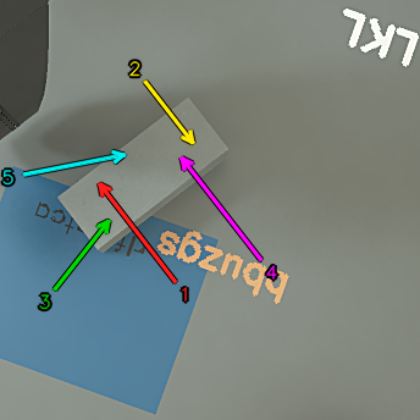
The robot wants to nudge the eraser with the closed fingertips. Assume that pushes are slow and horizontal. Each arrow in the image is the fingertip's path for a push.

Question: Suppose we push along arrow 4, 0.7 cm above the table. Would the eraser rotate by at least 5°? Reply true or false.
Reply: true
